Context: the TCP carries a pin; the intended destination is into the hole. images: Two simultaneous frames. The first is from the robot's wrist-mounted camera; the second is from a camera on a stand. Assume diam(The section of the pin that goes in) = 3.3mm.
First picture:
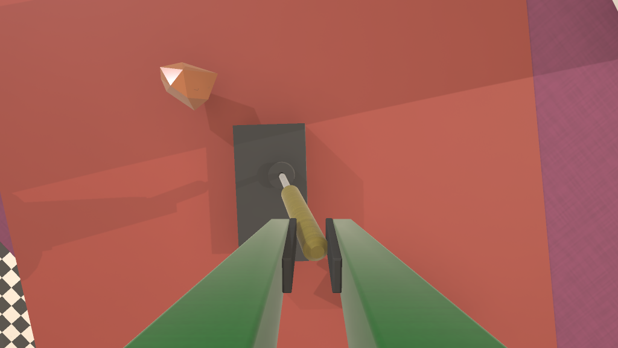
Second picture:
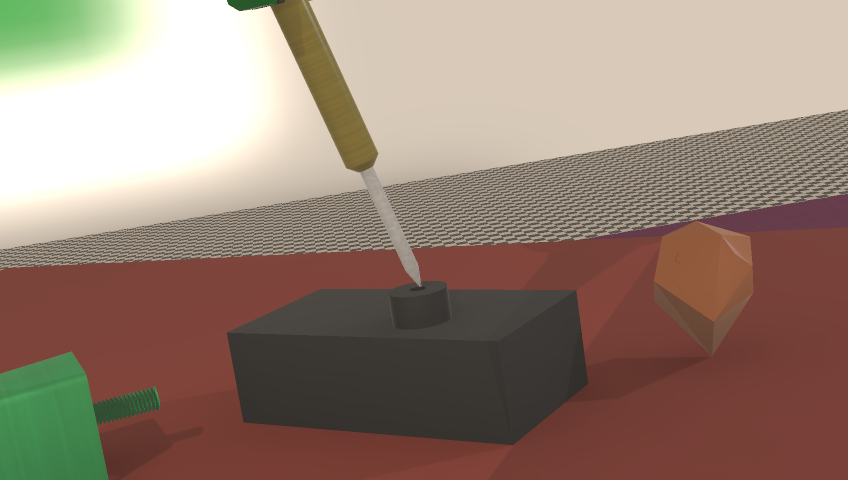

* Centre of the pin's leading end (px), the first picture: [281, 173]
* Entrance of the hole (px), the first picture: [281, 175]
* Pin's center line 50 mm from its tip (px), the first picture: [296, 207]
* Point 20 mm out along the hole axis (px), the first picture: [277, 179]
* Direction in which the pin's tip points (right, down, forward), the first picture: [-0.20, -0.27, 0.94]
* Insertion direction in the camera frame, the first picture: [0.00, -0.09, 1.00]
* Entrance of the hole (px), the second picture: [417, 288]
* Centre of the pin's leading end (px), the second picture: [420, 286]
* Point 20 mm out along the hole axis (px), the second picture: [404, 206]
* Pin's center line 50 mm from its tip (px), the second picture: [330, 93]
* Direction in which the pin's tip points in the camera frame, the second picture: [0.40, 0.88, 0.25]
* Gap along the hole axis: 1 mm
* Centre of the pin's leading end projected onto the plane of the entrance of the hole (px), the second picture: [420, 289]
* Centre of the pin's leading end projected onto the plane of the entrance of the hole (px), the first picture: [281, 173]
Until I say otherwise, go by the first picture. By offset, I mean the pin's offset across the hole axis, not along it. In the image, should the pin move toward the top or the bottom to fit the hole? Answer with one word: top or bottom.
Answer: bottom
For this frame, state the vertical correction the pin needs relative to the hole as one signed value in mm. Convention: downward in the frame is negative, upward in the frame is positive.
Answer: -1 mm
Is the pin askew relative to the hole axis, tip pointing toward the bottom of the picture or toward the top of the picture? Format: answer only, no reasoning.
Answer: Up
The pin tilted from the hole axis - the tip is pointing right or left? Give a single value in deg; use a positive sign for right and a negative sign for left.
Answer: -12
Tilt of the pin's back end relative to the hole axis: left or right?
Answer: Right
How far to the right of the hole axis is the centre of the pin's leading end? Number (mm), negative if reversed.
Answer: 0
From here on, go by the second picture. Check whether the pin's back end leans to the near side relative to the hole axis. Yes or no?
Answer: Yes
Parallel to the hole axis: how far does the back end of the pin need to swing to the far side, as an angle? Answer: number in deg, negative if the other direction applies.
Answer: 3
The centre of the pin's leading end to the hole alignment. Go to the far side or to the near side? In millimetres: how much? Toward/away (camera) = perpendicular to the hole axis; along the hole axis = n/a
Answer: Far side, 1 mm
